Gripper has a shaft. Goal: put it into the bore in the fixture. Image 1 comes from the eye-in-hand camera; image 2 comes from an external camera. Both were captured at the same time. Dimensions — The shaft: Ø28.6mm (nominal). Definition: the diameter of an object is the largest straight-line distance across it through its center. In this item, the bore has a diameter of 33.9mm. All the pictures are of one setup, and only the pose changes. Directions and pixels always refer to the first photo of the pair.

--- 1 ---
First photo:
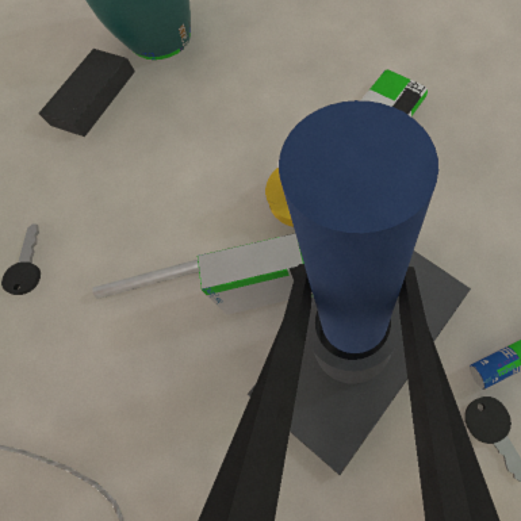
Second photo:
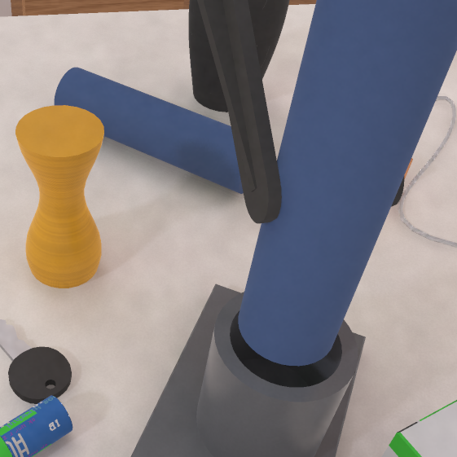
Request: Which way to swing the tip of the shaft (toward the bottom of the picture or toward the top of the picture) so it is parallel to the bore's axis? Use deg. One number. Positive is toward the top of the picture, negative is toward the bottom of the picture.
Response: 0.0
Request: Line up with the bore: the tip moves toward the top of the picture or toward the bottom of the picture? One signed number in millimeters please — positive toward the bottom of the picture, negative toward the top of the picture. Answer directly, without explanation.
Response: -0.8
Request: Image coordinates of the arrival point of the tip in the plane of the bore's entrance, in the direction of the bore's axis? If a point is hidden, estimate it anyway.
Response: (354, 323)

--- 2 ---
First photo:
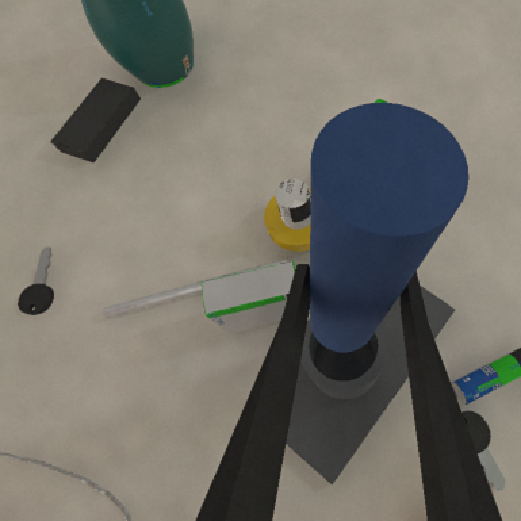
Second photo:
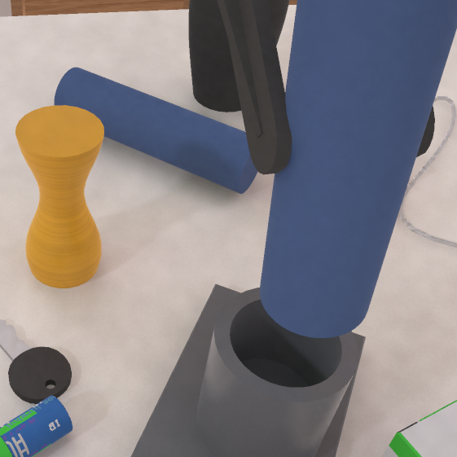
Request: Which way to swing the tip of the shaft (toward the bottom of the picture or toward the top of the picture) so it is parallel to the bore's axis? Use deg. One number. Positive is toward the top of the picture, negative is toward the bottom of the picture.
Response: -0.3
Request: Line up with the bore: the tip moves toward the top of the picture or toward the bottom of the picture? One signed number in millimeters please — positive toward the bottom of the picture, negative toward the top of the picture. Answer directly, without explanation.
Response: 5.9
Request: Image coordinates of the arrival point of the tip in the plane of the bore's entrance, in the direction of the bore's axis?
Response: (344, 333)

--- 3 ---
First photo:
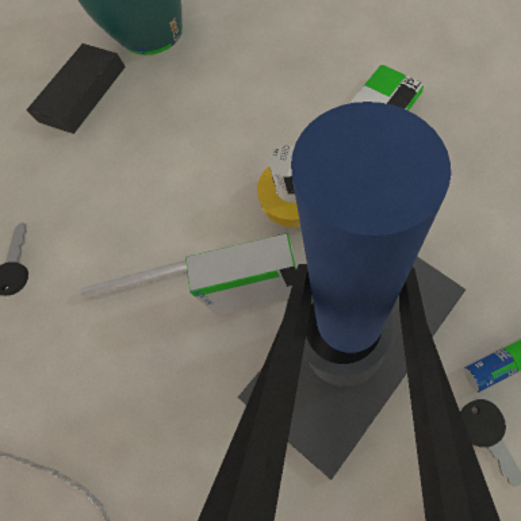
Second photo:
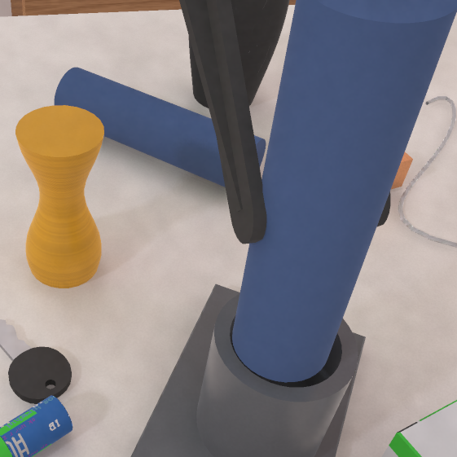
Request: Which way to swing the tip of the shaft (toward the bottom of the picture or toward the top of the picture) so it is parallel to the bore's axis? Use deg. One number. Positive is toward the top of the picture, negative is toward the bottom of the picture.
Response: 0.3
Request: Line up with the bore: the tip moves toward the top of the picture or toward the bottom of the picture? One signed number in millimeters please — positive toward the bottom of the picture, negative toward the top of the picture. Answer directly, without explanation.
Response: 1.8
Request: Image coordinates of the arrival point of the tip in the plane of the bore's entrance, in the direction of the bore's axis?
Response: (350, 320)
